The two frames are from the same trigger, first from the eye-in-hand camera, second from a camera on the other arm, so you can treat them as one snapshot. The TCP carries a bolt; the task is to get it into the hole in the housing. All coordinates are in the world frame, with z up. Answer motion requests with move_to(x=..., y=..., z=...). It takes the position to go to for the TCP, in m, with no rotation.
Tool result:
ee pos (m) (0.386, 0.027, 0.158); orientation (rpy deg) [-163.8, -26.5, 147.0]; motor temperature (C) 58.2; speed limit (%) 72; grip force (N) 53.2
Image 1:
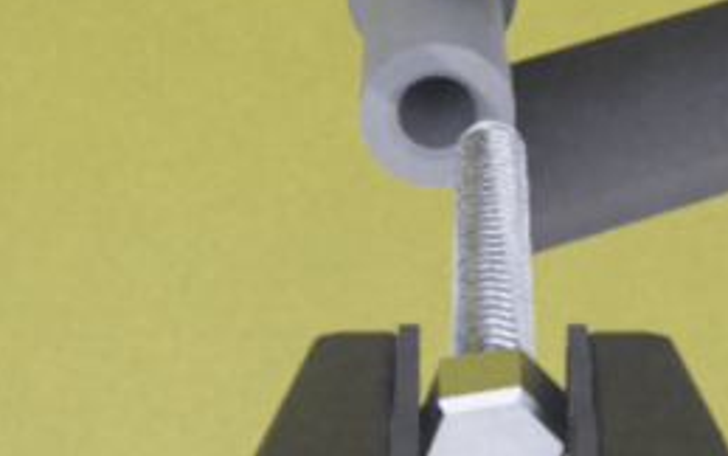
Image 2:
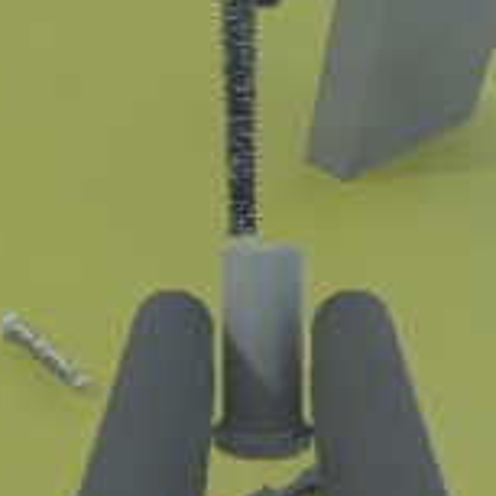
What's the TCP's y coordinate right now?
0.027 m
